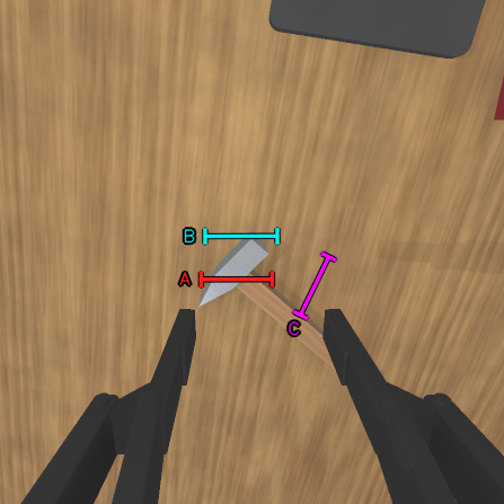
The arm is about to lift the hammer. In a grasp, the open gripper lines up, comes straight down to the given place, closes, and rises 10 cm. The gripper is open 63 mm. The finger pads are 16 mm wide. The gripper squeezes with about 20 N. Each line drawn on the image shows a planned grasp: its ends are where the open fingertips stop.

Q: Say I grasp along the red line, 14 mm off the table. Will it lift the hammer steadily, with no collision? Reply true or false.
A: true
